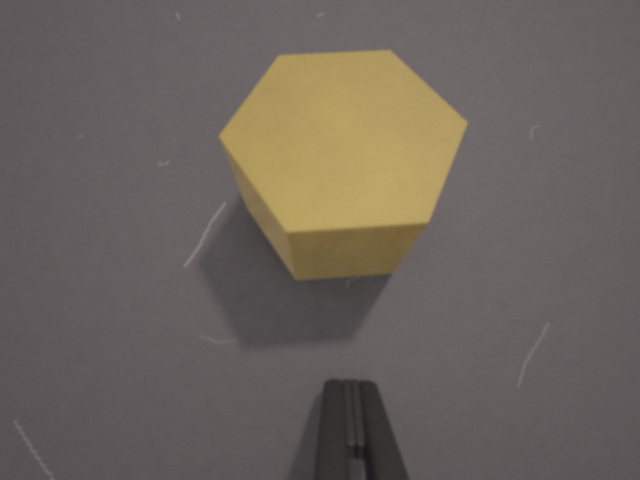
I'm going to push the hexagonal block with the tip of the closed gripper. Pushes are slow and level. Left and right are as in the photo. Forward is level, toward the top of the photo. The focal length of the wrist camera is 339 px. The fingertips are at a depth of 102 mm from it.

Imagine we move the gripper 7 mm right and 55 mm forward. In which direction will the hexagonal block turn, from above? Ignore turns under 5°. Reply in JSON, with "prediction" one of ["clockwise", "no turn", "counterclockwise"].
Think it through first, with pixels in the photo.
The push goes from [349, 385] to [363, 221].
In the photo, it goes mostly up.
The center of mass is at [340, 172]. Projected to the push's height, it's at [337, 197].
The push's line passes right of the center of mass.
Pushing up, right of the center of mass, turns it counterclockwise.
Answer: {"prediction": "counterclockwise"}
